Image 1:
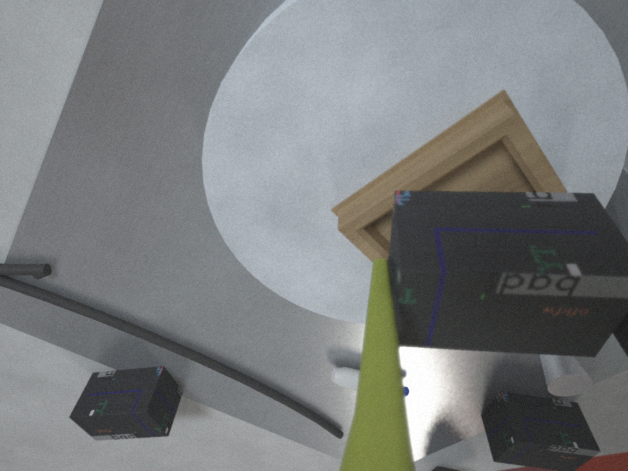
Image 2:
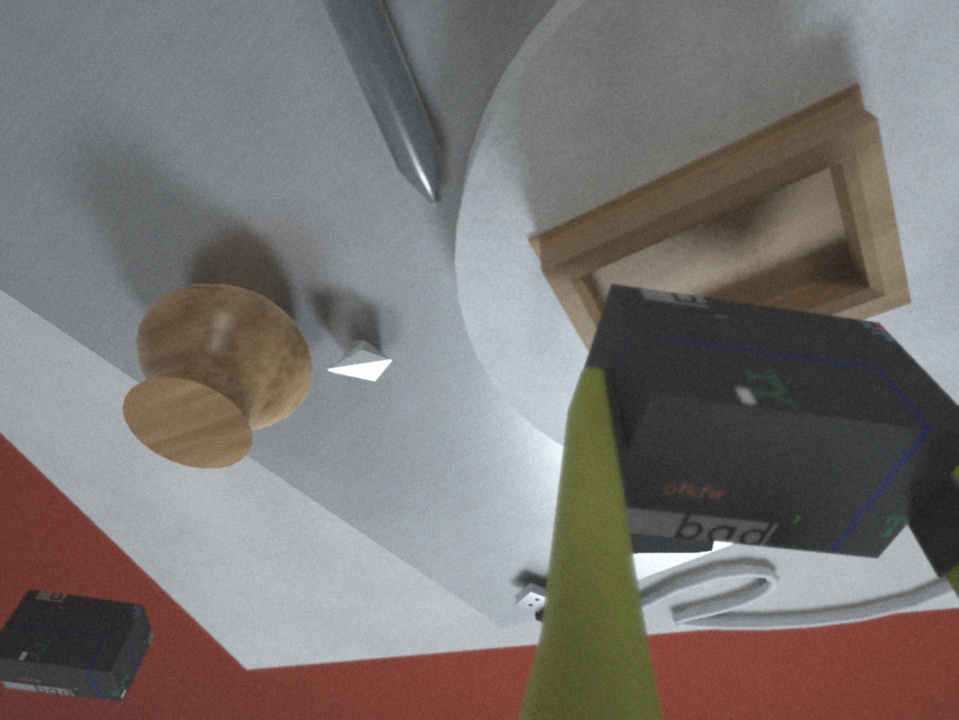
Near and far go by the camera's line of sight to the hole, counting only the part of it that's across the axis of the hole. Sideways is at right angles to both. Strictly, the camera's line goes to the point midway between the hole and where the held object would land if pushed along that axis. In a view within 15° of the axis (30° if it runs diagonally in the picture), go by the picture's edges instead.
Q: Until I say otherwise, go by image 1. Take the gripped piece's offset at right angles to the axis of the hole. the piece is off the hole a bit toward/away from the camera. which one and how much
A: toward, 7 mm
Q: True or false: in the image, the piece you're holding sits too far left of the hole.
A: False
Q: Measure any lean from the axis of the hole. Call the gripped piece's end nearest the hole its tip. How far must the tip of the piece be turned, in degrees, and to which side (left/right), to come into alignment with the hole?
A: 4 degrees, left
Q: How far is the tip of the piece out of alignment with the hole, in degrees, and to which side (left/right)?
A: 4 degrees, right
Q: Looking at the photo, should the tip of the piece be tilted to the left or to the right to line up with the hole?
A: To the left.
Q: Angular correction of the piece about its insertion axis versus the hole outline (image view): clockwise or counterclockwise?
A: counterclockwise
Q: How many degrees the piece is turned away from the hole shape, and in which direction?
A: 39° clockwise
